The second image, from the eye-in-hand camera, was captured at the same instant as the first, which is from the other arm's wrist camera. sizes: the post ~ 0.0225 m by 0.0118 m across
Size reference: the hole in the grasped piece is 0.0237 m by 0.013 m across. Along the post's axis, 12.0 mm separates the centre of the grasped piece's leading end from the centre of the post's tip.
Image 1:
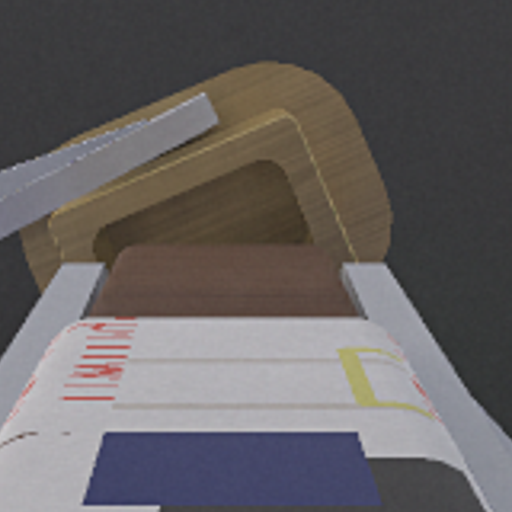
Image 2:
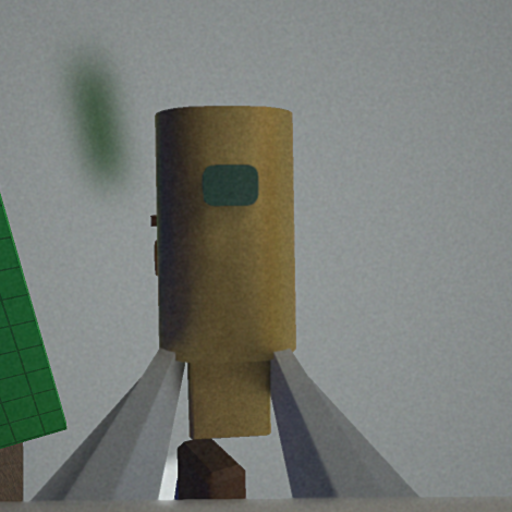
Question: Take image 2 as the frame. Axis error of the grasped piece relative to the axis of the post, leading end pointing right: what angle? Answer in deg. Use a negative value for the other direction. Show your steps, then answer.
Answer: Leading end at (225, 411)
50 mm back along its center line: (222, 227)
If it were straight, that would be at (224, 227)
The difference has a component of 1.4 px left
At about 3.84 px/mm, that's 1.4 / 3.84 = 0.4 mm
Its rear end leans asin(0.4 / 50) = 0° that way
So: 0

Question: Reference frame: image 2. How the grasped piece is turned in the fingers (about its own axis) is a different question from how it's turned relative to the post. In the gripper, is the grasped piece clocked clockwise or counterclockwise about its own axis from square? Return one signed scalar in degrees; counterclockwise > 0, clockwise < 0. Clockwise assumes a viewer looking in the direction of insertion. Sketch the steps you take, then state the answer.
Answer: Across its leading end, its midline runs from (188, 413) to (262, 409)
Square in the fingers, that would run from (188, 411) to (262, 410)
So it's rolled about 4° counterclockwise
So: 4

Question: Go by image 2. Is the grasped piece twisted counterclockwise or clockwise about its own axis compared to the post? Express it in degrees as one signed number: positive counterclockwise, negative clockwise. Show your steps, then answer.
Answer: Across its leading end, its midline runs from (188, 413) to (262, 409)
Matched to the post, that would run from (192, 419) to (257, 403)
So it's rolled about 23° clockwise
So: -23

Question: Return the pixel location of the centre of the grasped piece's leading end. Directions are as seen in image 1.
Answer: (203, 245)

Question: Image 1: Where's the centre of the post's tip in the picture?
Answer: (224, 298)

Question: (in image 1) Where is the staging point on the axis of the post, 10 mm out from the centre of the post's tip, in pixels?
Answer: (224, 281)

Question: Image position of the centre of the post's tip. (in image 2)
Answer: (209, 452)

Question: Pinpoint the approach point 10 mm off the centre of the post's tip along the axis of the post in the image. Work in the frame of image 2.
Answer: (209, 417)

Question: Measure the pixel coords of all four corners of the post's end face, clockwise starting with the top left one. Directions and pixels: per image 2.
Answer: (183, 441), (207, 435), (238, 464), (212, 472)

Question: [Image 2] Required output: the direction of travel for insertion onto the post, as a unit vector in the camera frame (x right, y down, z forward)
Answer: [0.01, 0.99, 0.12]

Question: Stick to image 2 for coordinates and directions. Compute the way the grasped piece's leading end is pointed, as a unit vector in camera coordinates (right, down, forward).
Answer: [0.02, 0.99, 0.12]

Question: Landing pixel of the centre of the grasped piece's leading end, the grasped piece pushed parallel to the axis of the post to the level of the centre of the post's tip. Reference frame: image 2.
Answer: (226, 452)

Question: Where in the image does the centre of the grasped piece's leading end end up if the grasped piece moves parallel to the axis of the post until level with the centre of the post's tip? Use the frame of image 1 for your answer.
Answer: (201, 261)
